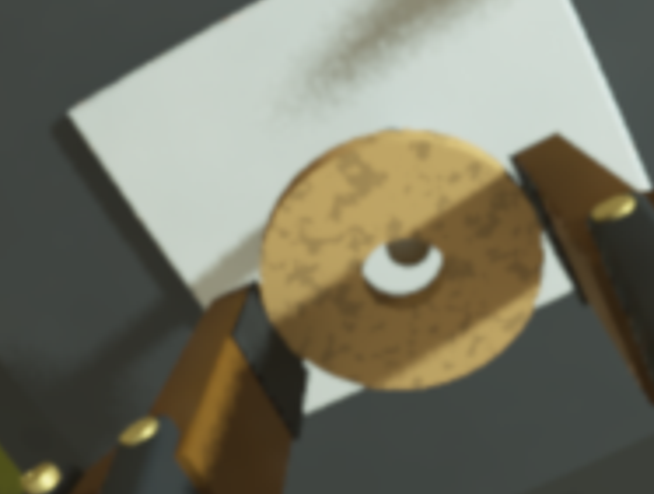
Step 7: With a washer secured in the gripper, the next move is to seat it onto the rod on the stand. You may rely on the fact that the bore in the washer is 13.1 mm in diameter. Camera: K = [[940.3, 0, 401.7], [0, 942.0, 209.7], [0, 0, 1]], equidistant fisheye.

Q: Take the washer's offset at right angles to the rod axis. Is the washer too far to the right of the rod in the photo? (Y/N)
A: N
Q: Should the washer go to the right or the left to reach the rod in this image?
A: The right
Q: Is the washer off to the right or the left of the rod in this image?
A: The left
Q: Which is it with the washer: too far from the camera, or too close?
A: Too close to the camera, 1.6 mm.
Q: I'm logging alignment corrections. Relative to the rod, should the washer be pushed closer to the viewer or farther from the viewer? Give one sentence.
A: It should be pushed farther from the viewer.
